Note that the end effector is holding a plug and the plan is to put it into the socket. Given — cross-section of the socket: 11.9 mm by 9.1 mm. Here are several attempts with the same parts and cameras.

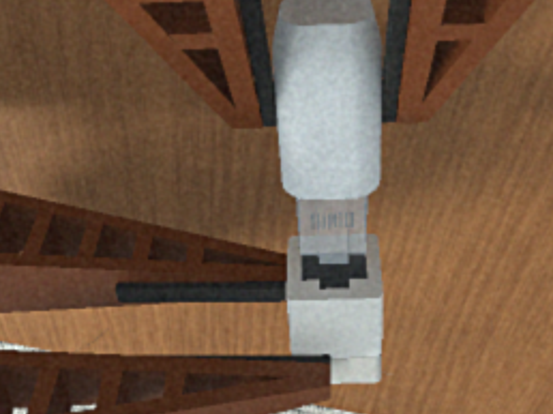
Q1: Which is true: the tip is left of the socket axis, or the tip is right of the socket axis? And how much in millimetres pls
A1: 0 mm

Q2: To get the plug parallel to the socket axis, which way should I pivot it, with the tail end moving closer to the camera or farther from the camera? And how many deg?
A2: 0.0 deg

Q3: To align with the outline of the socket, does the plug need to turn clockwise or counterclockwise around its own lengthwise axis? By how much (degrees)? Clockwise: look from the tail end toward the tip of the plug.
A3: 0.0 deg

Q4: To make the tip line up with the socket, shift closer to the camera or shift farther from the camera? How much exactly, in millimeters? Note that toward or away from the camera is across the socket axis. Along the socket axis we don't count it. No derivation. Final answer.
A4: 0 mm

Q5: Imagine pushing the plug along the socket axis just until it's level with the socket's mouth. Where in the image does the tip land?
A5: (333, 265)

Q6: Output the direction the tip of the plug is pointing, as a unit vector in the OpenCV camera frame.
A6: [0.04, 0.78, 0.63]

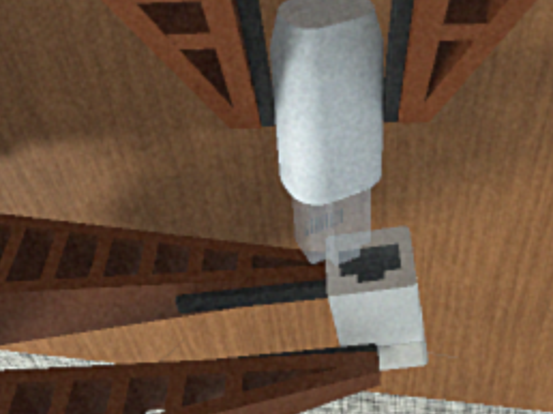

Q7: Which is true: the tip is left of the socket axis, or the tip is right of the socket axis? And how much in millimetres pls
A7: 6 mm left

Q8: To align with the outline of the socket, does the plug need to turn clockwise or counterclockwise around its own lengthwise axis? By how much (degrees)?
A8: 26.3 deg clockwise

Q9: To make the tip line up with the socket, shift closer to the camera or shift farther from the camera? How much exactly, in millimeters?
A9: 7 mm farther

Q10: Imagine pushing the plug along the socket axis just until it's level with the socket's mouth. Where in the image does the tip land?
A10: (344, 291)

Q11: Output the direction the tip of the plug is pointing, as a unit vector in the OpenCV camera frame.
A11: [0.04, 0.78, 0.63]

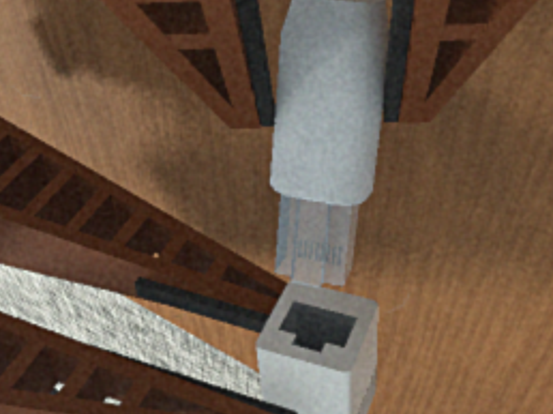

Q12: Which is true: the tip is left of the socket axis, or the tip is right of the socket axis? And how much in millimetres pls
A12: 0 mm

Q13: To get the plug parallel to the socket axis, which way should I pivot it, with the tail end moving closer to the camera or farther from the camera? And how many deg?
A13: 18.6 deg closer

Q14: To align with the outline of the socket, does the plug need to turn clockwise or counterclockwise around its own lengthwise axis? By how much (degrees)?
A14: 5.6 deg clockwise

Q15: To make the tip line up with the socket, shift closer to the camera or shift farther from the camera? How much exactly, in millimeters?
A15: 3 mm closer

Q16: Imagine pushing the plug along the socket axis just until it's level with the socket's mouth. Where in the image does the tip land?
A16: (315, 308)

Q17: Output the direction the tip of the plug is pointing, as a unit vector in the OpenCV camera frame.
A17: [-0.09, 0.94, 0.34]

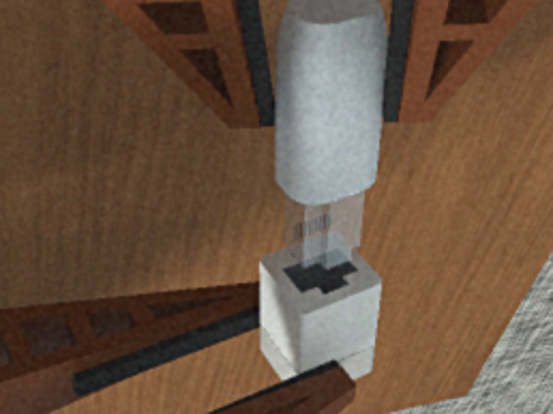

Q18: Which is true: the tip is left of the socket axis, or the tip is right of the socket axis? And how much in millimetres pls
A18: 0 mm

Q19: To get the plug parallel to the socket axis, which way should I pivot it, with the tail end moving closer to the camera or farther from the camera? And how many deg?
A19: 0.0 deg

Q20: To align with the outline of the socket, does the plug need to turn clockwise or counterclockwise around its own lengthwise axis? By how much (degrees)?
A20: 0.0 deg

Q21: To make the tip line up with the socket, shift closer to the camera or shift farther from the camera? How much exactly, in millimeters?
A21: 0 mm

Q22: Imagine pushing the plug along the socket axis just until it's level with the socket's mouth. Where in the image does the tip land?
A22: (320, 270)

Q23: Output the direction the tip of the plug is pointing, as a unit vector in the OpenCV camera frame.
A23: [-0.03, 0.80, 0.59]
